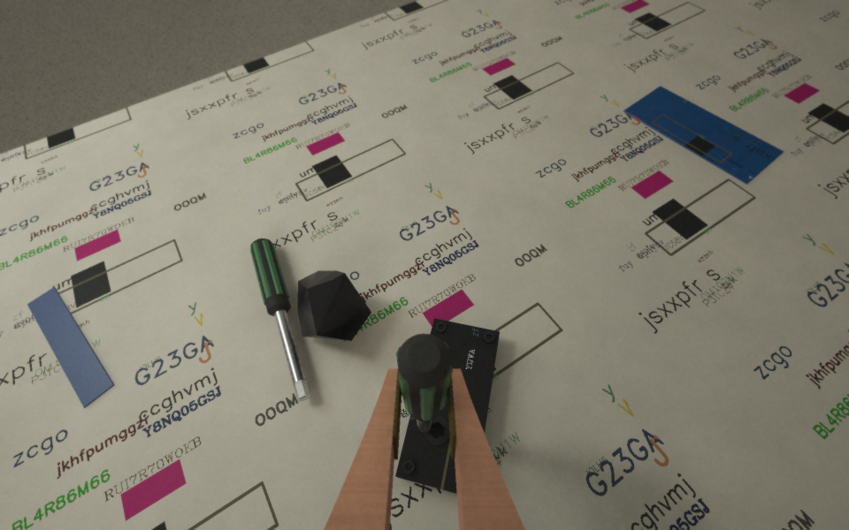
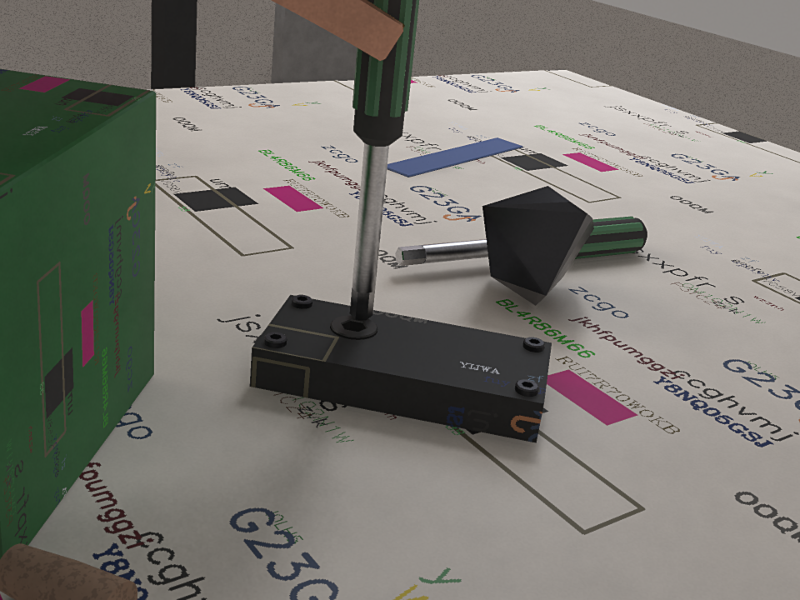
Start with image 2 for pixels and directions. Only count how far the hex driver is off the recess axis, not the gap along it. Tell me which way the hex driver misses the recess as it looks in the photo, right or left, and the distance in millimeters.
Right, 1.8 millimeters
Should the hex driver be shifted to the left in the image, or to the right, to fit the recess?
It should be shifted to the left.
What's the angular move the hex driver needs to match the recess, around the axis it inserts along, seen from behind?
14 degrees clockwise
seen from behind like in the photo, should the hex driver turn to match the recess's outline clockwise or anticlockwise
clockwise
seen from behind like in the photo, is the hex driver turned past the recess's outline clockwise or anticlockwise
anticlockwise
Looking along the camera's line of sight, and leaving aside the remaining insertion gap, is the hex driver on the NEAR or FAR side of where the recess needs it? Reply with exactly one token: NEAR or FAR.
FAR
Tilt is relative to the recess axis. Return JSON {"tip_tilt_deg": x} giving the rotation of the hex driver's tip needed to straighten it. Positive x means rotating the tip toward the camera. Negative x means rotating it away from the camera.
{"tip_tilt_deg": 3}
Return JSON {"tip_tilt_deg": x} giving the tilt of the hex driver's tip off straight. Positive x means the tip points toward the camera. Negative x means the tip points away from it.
{"tip_tilt_deg": -3}
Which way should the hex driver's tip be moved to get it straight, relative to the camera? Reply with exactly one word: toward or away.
toward
